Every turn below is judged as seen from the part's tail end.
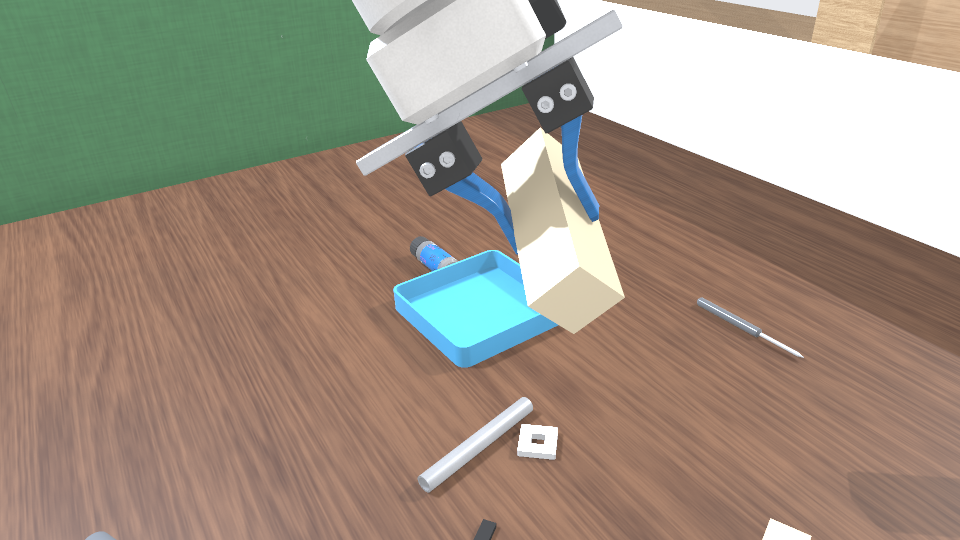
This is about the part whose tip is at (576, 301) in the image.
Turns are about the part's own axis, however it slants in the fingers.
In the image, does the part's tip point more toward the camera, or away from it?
toward
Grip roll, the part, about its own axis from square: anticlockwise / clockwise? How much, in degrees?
clockwise, 15.9 deg
